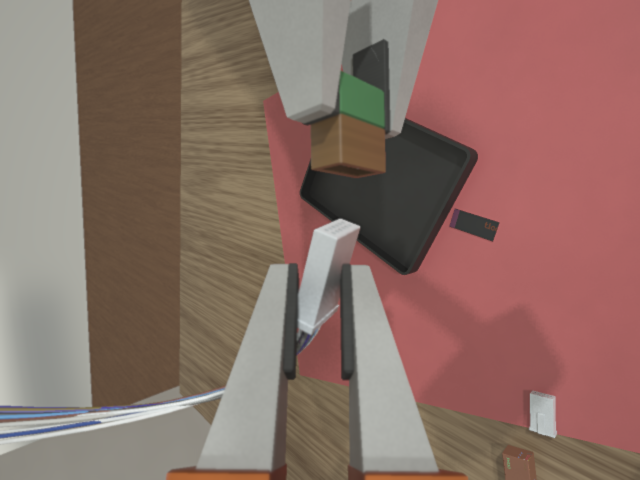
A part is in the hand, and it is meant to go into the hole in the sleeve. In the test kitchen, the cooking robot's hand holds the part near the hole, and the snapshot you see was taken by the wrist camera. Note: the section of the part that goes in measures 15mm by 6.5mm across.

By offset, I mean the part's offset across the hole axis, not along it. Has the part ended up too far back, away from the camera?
No

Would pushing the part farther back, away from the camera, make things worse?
No

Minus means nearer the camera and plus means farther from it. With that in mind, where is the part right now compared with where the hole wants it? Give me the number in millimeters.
-6.3 mm

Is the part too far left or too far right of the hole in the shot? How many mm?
Left, 3.2 mm

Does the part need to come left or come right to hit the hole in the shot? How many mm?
Right, 3.2 mm

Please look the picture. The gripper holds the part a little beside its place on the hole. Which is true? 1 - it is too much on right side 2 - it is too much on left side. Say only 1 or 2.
2

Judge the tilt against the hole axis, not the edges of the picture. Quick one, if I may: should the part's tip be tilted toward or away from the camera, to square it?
Away

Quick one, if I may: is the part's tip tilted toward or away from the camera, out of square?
Toward

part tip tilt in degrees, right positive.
16

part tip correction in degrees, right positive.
-16
